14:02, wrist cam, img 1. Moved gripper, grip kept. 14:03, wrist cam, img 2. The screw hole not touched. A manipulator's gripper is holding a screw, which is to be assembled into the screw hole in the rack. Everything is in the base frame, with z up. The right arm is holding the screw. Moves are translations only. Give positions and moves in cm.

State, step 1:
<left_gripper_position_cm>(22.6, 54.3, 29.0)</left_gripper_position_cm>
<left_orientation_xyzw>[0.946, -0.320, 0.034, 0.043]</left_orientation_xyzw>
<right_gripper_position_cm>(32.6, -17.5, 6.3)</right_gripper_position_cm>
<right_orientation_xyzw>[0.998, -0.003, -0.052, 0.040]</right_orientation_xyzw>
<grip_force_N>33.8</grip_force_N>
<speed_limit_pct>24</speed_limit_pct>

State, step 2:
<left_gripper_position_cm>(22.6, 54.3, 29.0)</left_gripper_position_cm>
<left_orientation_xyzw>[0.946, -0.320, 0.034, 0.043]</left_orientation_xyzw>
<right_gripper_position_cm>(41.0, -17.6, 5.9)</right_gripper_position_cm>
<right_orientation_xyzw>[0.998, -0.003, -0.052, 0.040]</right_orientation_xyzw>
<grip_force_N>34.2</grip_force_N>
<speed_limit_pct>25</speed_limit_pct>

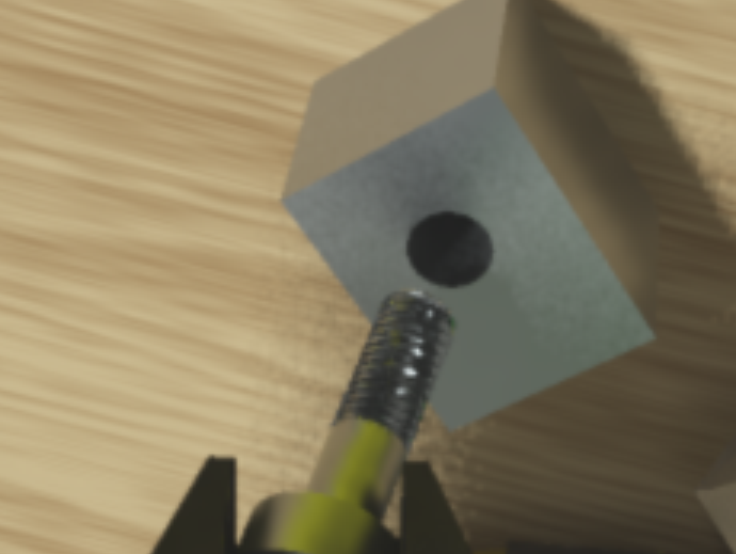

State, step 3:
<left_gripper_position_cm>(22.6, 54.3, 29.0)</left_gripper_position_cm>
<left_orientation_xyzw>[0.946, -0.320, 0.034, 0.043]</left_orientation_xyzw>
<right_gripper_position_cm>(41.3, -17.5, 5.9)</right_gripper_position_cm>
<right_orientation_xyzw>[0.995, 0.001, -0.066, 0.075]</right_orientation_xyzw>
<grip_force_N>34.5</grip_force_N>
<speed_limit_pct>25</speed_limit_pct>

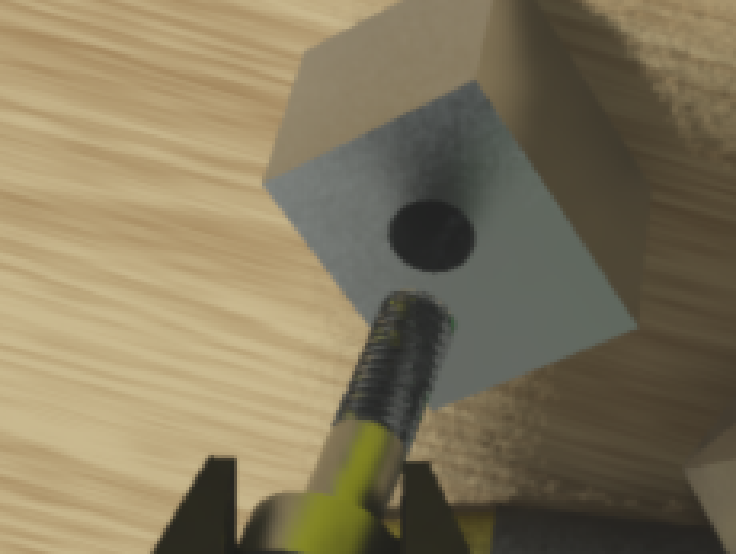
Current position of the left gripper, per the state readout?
(22.6, 54.3, 29.0)
